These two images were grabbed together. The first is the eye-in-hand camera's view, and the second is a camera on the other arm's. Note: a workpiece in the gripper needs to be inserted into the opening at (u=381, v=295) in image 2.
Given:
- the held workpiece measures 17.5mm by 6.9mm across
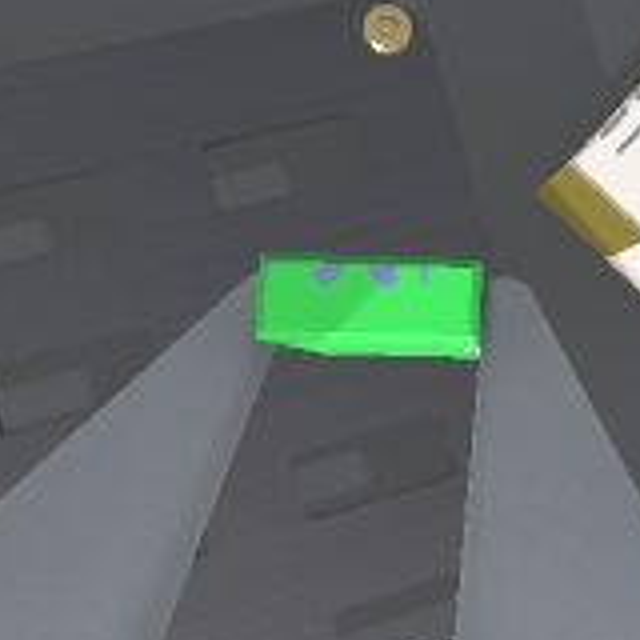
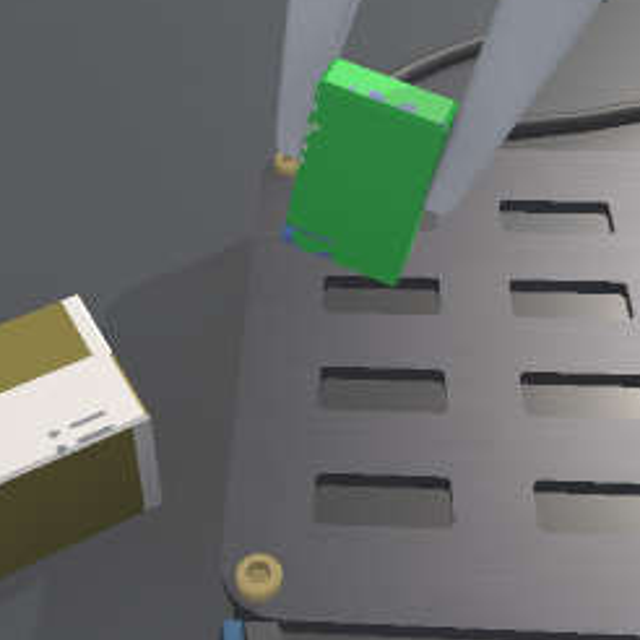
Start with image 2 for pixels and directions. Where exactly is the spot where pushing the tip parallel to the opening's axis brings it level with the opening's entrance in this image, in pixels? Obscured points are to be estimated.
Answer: [343, 363]
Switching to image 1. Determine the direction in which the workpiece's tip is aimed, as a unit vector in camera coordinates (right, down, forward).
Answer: [-0.04, 0.10, 0.99]
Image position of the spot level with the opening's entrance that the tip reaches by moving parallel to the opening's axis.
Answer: [387, 336]
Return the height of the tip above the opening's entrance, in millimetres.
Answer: 23.7 mm
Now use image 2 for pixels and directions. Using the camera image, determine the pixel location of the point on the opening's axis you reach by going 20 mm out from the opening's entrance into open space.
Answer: [383, 203]
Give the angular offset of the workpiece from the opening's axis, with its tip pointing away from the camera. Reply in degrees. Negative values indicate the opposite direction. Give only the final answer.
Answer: +3
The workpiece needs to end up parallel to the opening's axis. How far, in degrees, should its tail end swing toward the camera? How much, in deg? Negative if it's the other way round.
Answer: -3
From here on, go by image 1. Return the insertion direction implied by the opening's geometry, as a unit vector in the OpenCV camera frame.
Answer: [-0.23, 0.11, 0.97]
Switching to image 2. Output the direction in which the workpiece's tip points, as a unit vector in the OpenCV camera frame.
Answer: [-0.15, 0.75, 0.65]
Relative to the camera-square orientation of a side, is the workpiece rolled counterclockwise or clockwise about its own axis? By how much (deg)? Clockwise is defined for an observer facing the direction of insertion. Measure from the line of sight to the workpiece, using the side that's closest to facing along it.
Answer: Clockwise, 8°
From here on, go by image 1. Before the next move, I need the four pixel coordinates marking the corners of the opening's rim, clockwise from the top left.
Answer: [288, 454], [439, 409], [457, 474], [306, 522]
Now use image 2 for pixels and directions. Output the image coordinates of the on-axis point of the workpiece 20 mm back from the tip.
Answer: [372, 150]
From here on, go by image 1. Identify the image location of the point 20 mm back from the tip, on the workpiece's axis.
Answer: [384, 308]
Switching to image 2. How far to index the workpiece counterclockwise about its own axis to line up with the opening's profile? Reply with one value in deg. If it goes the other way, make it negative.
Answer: +18
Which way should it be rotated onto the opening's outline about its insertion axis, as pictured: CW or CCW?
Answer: CCW
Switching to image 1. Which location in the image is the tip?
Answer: [406, 323]
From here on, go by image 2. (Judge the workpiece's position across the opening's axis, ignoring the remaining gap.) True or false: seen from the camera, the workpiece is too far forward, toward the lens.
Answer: True
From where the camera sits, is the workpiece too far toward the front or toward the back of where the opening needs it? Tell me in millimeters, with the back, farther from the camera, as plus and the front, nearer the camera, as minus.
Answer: -14.9 mm
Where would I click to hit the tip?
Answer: [344, 252]
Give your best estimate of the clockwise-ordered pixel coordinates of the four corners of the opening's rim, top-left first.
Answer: [323, 275], [439, 277], [441, 315], [322, 312]
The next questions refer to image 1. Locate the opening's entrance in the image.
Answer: [374, 464]
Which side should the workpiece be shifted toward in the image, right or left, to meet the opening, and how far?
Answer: Left, 1.4 mm
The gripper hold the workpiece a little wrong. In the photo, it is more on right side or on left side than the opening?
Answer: Right side
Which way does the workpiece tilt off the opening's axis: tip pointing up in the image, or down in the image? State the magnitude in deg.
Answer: Up, 1°
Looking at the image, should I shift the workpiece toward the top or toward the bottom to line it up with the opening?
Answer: Shift it toward the bottom of the image.
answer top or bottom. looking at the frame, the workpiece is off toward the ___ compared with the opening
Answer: top
